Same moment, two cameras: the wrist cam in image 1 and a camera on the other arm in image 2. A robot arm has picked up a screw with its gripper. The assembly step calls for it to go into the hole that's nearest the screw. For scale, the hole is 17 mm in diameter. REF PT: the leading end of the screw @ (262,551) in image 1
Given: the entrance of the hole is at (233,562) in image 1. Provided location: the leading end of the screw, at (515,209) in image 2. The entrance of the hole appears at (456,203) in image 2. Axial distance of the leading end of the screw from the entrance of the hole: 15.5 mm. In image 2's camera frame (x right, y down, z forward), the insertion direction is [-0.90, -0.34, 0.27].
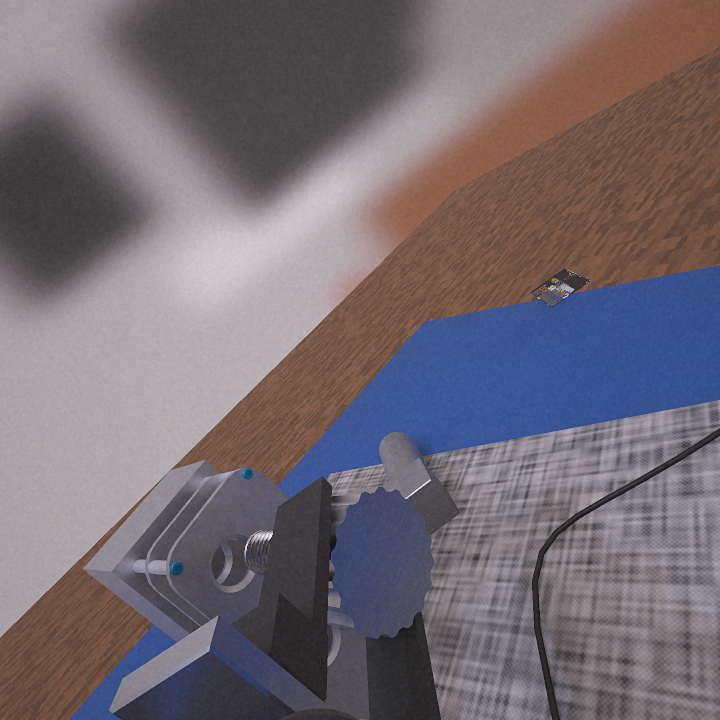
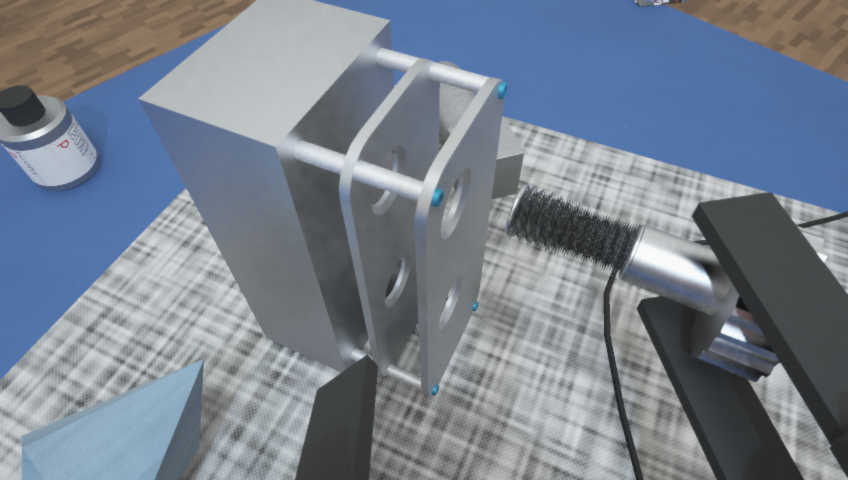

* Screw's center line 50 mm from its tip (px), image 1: (345,556)
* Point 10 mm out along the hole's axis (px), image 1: (246,563)
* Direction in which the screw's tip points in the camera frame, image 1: [-0.65, 0.25, 0.72]
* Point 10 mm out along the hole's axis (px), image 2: (490,215)
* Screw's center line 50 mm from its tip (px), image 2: (703,278)
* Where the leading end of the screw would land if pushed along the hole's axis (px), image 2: (463,191)
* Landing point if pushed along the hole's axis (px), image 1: (241,551)

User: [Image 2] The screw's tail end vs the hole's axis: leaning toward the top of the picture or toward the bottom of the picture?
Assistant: Down

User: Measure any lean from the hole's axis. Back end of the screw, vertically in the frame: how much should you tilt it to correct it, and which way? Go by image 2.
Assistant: 1.6°, up

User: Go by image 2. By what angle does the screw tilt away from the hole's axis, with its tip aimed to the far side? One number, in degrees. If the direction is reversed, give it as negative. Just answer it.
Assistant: +1.4

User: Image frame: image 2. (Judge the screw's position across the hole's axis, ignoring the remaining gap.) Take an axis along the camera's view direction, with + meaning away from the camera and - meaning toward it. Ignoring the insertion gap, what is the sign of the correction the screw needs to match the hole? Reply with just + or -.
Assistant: -

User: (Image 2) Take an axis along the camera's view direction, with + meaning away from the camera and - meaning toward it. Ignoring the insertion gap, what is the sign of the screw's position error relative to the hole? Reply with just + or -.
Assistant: +

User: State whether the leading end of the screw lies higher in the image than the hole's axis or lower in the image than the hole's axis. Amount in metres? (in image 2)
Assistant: Higher, 0.004 m

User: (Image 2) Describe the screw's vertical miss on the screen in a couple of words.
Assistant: Too far up

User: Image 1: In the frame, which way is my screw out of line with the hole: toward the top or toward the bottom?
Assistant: top

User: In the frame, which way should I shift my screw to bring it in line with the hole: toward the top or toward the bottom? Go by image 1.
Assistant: bottom
